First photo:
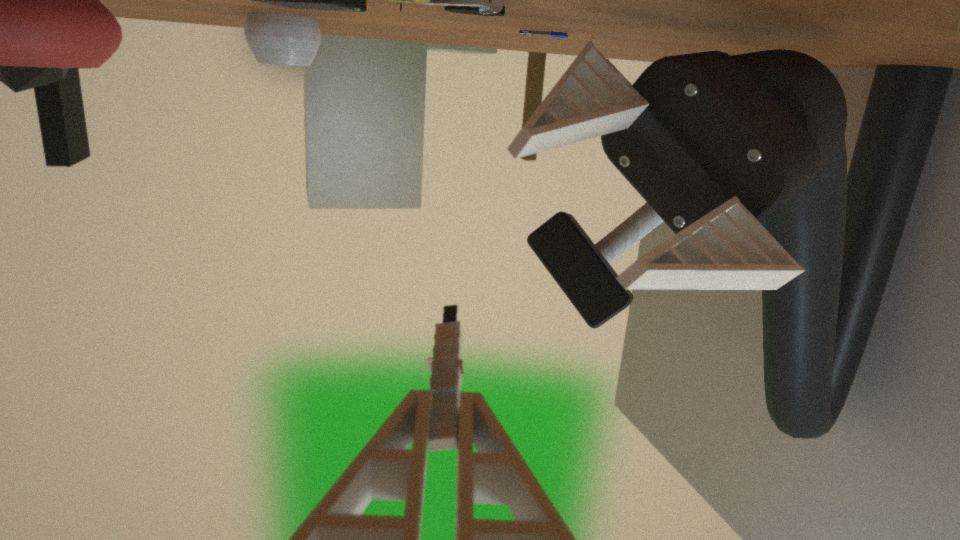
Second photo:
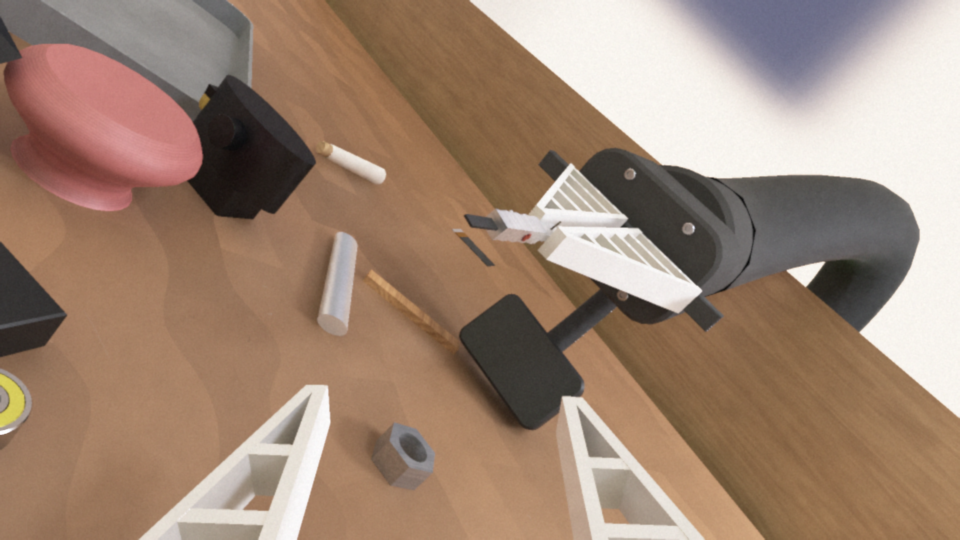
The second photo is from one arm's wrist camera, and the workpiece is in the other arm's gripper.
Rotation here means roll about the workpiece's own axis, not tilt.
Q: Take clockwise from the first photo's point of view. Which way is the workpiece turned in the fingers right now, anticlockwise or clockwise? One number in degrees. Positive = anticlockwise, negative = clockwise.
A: +11
